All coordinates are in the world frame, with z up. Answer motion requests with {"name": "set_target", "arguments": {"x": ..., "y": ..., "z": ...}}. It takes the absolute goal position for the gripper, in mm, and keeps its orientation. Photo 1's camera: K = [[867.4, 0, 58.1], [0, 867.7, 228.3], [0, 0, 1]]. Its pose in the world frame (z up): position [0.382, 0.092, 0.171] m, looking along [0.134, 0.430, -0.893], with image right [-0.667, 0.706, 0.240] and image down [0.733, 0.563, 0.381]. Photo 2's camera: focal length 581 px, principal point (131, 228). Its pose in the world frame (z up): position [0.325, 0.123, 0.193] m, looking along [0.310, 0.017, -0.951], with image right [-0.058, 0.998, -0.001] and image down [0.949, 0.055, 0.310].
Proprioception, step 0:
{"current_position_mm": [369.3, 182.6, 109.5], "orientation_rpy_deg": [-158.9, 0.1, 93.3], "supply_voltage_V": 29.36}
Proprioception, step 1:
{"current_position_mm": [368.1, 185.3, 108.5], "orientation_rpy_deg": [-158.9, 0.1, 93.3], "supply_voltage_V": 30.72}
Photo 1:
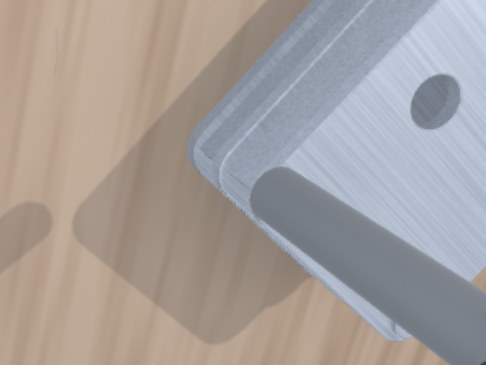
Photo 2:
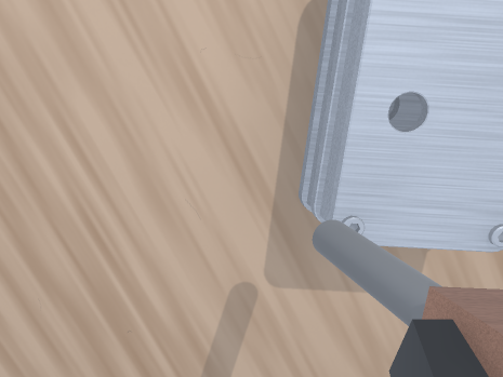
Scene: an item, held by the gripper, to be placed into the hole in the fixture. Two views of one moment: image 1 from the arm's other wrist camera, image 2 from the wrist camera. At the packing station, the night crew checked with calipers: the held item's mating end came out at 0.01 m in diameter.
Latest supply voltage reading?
30.72 V
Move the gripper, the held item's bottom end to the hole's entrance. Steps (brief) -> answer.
Now at [368.1, 185.3, 108.5]
Move by [-33.2, 18.8, -8.9]
x: 368.1 - 33.2 = 334.9
y: 185.3 + 18.8 = 204.1
z: 108.5 - 8.9 = 99.6
Answer: {"name": "set_target", "arguments": {"x": 334.9, "y": 204.1, "z": 99.6}}
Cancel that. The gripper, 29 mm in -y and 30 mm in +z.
{"name": "set_target", "arguments": {"x": 368.1, "y": 156.3, "z": 138.5}}
